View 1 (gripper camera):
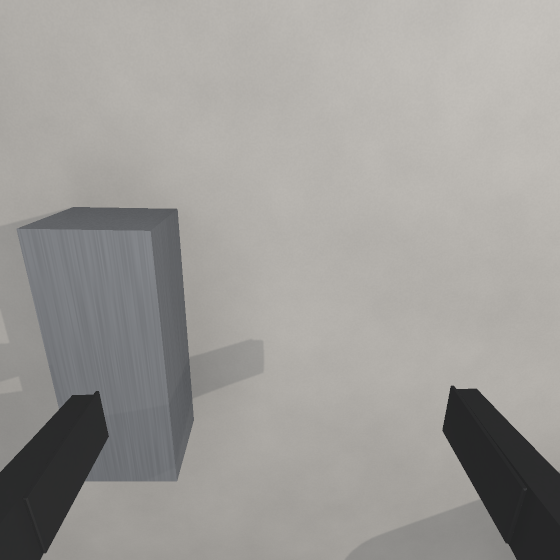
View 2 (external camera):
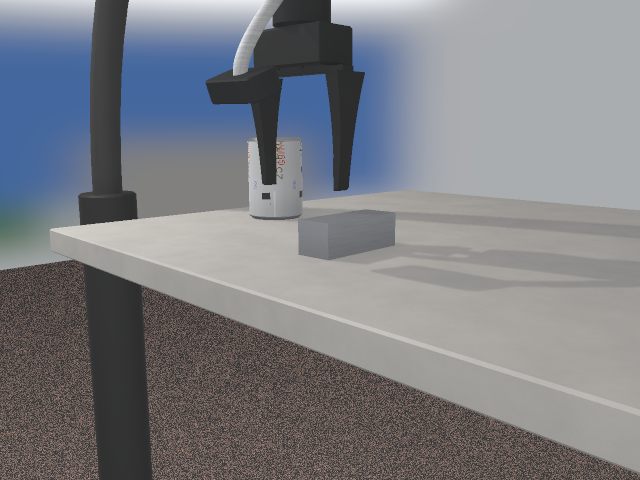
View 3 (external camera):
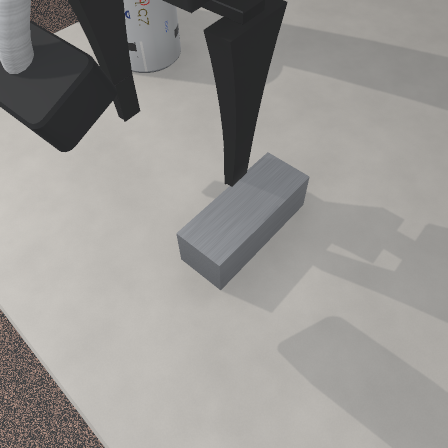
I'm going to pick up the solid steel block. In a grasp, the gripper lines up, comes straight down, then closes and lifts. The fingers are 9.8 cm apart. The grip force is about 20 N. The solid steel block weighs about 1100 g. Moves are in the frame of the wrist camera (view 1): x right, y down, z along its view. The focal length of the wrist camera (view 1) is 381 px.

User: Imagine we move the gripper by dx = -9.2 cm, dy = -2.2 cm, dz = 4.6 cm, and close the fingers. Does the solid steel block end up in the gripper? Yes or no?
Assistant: No

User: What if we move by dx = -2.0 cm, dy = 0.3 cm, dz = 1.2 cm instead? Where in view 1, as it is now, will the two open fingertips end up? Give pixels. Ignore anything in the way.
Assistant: (58, 409) and (367, 404)

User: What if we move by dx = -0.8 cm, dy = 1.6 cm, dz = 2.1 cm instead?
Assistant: (107, 438) and (395, 433)
